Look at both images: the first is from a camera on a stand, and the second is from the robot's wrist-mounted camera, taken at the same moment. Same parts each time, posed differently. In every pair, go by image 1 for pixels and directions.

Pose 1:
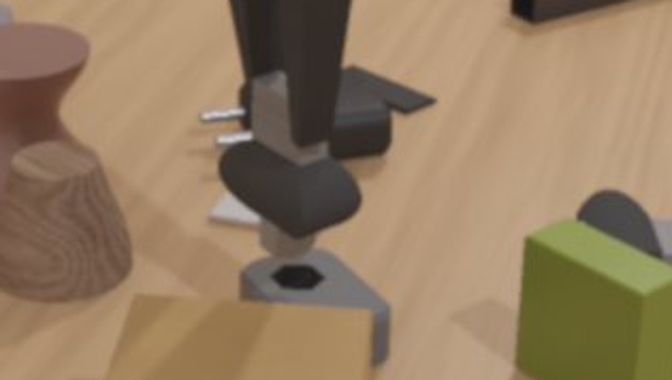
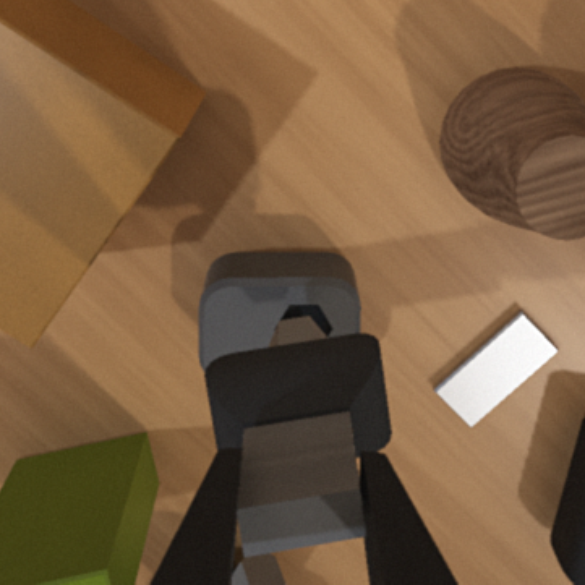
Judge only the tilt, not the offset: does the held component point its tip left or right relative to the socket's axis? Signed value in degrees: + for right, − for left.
0

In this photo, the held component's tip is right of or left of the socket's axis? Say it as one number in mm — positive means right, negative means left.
-2.8

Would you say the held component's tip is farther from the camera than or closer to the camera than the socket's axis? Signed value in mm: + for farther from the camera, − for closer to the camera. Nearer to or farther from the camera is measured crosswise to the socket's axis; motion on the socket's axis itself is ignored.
-3.5

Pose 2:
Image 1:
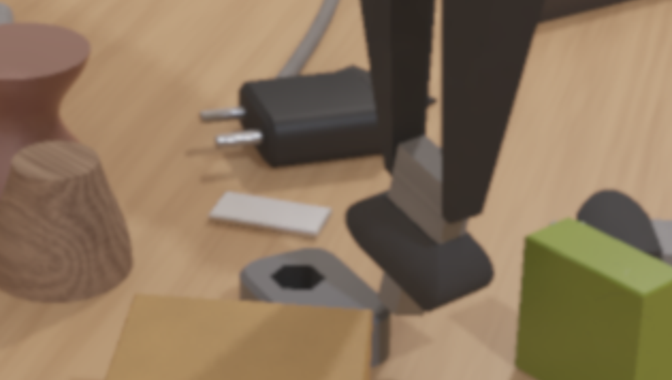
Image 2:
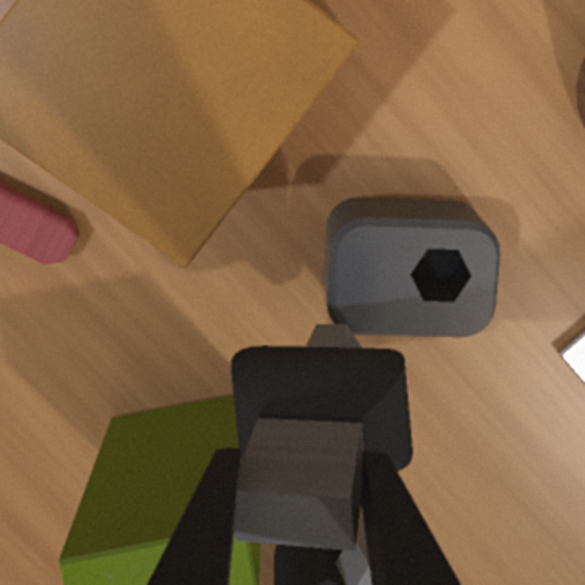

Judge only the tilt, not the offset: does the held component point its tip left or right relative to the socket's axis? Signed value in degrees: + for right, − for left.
-8

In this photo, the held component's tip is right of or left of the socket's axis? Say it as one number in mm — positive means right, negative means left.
28.0

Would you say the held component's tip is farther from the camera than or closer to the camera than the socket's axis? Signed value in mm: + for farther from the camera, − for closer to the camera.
-12.1

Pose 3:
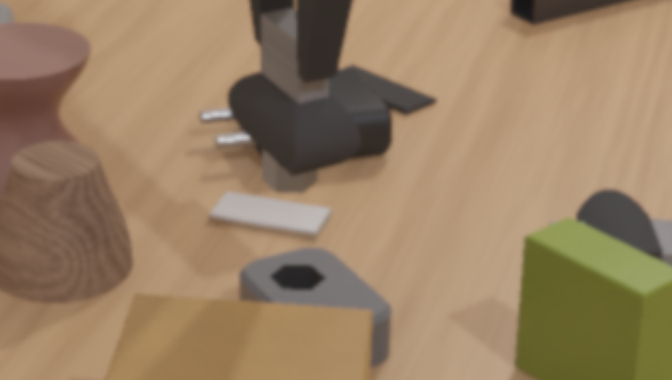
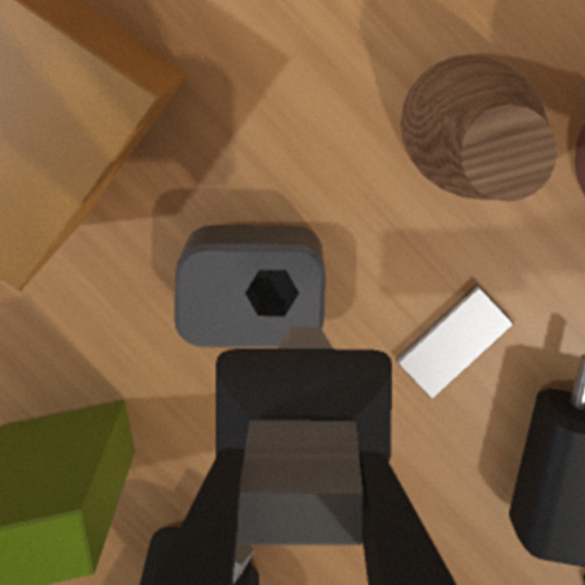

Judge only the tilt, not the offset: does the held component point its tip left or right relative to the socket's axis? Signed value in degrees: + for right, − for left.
-1

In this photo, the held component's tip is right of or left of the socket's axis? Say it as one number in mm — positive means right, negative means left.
-2.5

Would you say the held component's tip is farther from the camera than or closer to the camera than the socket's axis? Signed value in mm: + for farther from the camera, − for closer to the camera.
8.4
